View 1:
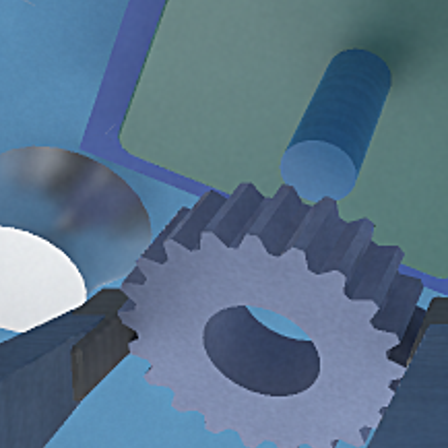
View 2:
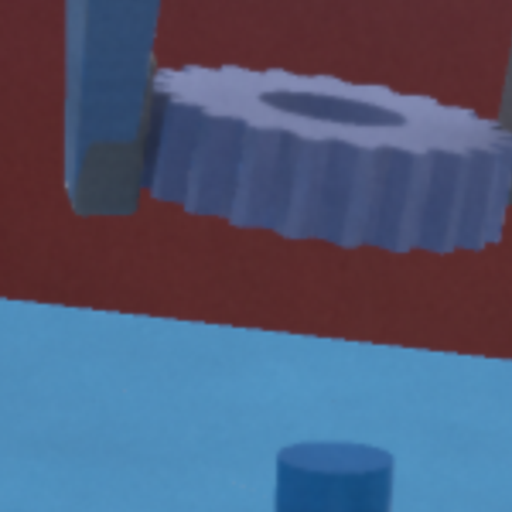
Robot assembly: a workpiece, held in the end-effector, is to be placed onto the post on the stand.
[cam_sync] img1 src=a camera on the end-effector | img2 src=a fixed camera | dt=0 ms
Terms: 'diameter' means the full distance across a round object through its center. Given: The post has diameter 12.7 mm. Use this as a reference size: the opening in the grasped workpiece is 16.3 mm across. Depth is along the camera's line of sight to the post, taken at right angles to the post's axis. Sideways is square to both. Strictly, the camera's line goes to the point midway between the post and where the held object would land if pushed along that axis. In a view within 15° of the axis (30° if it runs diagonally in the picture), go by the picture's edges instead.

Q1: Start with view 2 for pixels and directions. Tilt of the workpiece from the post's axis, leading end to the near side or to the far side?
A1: Near side
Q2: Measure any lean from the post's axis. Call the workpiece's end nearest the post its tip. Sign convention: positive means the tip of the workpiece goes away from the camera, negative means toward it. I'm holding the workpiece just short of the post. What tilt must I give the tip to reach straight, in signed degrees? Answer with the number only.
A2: 2
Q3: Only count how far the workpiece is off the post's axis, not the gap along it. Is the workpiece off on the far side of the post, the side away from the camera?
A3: Yes
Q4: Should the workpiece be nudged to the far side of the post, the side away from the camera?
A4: No
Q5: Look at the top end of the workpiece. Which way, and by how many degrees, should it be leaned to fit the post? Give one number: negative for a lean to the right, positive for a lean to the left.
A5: +8°
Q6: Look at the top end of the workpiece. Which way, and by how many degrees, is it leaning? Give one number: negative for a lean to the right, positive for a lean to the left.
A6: -8°
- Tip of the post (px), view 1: x=318, y=172
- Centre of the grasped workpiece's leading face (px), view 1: x=294, y=297
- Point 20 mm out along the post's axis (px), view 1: x=284, y=250
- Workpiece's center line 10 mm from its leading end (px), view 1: x=263, y=349
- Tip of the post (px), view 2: x=335, y=456
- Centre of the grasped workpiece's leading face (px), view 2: x=314, y=205
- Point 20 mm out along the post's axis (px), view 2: x=345, y=278
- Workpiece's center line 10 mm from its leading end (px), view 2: x=331, y=114
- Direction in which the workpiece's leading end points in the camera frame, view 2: [-0.13, 0.94, 0.32]
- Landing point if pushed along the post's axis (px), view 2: x=301, y=452
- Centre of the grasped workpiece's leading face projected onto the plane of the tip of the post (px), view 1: x=339, y=182
